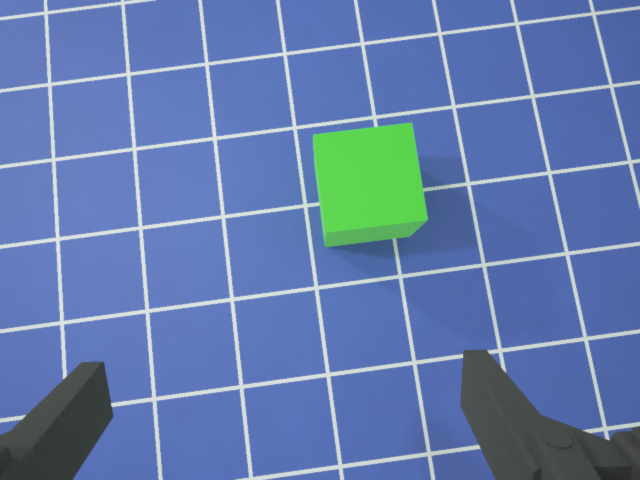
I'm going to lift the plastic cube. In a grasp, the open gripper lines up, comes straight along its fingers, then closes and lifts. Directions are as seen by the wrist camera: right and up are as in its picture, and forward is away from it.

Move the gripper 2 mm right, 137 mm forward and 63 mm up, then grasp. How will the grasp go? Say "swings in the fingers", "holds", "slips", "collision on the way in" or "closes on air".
collision on the way in

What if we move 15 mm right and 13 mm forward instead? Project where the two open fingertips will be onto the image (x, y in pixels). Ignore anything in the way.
[185, 375] and [502, 365]

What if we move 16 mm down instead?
[108, 455] and [461, 445]

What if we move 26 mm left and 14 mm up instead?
[3, 332] and [356, 321]

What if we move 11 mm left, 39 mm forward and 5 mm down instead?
[126, 366] and [391, 358]

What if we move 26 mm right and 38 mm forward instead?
[240, 353] and [507, 345]

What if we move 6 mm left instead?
[84, 390] and [437, 379]

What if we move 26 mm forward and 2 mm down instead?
[146, 370] and [436, 361]

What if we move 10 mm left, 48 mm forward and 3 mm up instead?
[140, 336] and [390, 329]
